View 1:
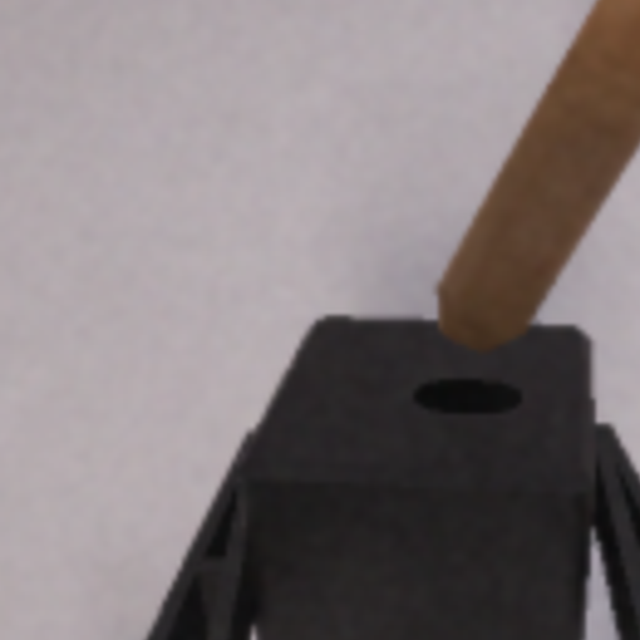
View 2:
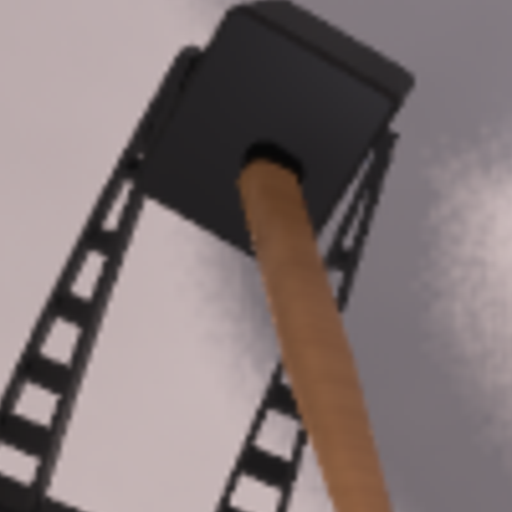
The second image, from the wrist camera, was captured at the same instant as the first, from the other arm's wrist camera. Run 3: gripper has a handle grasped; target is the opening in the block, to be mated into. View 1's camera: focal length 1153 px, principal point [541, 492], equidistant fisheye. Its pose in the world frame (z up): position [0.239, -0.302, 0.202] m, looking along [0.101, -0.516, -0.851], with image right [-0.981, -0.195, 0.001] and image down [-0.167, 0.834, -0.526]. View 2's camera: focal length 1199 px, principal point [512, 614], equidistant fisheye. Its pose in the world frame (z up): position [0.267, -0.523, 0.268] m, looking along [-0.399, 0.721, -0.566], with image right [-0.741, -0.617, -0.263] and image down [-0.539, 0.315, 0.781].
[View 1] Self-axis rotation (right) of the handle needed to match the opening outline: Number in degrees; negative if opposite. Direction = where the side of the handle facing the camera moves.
-2
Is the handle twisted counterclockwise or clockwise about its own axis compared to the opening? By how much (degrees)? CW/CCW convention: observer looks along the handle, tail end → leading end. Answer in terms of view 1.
counterclockwise, 2°
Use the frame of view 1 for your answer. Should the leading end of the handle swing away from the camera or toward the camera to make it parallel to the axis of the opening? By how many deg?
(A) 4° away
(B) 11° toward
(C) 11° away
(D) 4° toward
B
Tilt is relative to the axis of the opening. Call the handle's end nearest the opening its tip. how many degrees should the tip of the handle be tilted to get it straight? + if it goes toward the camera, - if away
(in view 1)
+11°
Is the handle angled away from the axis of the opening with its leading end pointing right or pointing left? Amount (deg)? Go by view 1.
left, 25°
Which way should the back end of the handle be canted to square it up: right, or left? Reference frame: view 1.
It should be canted left.
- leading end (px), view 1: [466, 334]
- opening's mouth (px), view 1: [467, 396]
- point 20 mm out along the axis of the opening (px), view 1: [470, 221]
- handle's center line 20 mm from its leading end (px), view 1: [553, 184]
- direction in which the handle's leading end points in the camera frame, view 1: [-0.46, 0.67, 0.58]
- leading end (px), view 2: [265, 172]
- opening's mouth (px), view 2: [272, 167]
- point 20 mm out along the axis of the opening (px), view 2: [251, 188]
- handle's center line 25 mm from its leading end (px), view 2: [286, 248]
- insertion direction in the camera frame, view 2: [-0.01, -0.52, 0.85]
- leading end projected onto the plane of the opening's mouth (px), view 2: [272, 165]
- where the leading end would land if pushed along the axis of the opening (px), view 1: [465, 395]
